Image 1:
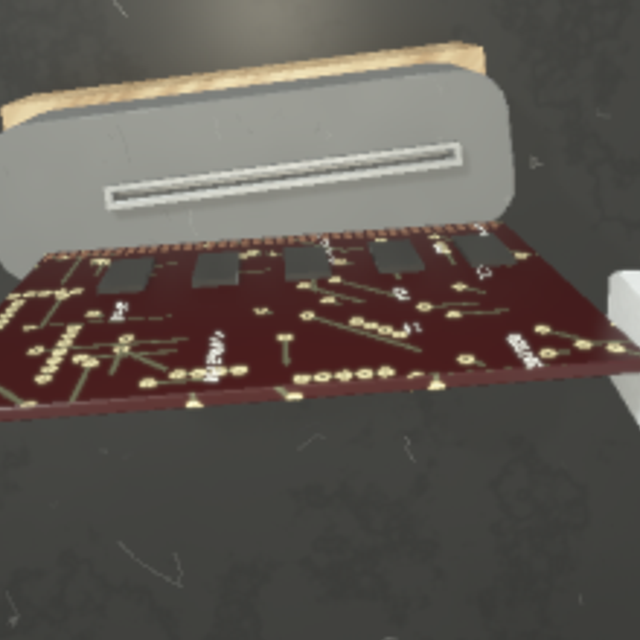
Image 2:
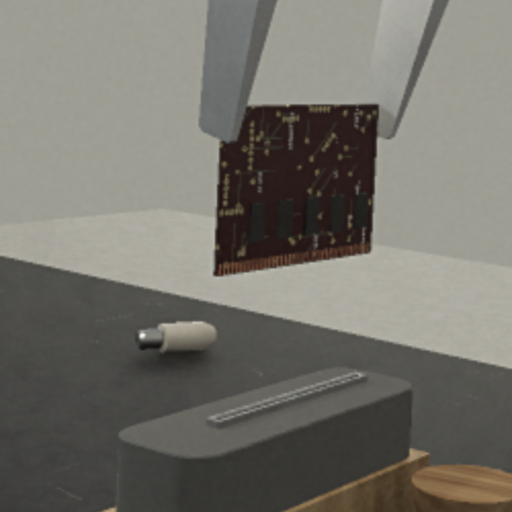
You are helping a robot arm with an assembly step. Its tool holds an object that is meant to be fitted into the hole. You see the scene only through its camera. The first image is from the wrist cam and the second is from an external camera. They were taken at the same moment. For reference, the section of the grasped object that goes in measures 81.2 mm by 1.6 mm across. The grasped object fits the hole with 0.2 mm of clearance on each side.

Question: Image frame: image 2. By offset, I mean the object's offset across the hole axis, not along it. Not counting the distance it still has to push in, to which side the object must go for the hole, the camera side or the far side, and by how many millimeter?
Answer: To the far side, 2.7 mm.

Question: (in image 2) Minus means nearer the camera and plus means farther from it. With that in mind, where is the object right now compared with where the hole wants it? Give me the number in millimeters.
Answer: -2.7 mm

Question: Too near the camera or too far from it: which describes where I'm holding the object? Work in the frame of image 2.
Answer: Too near the camera.
